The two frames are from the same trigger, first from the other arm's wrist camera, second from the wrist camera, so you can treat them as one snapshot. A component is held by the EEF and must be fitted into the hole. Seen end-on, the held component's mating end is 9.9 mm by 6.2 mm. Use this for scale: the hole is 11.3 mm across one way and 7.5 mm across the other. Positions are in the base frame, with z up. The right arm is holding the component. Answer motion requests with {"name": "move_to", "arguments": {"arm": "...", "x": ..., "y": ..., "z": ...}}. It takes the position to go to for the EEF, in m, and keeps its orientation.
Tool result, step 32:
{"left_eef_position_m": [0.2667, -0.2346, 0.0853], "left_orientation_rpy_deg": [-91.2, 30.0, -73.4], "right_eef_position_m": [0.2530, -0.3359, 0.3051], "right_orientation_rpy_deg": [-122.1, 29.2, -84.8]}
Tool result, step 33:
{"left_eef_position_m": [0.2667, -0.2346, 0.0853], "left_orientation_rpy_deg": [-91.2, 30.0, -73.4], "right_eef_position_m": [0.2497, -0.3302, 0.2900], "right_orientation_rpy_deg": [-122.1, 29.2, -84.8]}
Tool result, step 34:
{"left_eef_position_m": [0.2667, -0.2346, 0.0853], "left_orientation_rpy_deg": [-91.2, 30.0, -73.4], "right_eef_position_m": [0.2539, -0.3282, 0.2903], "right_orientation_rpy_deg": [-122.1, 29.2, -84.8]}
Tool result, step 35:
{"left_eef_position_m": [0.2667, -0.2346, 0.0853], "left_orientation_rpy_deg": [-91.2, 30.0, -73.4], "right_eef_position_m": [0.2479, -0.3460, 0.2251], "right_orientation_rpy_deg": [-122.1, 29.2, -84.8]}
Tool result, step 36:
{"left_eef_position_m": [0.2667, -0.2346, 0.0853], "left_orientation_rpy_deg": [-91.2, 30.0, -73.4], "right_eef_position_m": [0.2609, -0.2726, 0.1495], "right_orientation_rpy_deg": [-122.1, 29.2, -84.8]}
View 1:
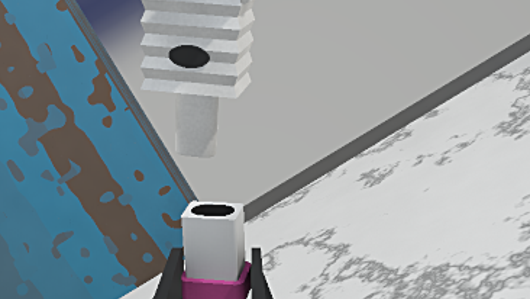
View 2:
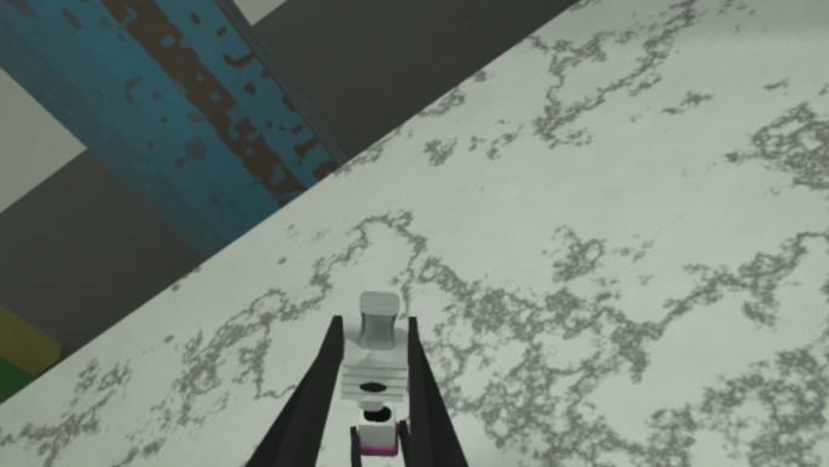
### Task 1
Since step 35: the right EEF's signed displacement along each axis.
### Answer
[0.0130, 0.0734, -0.0756]

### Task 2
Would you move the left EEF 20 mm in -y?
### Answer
{"name": "move_to", "arguments": {"arm": "left", "x": 0.2667, "y": -0.2546, "z": 0.0853}}
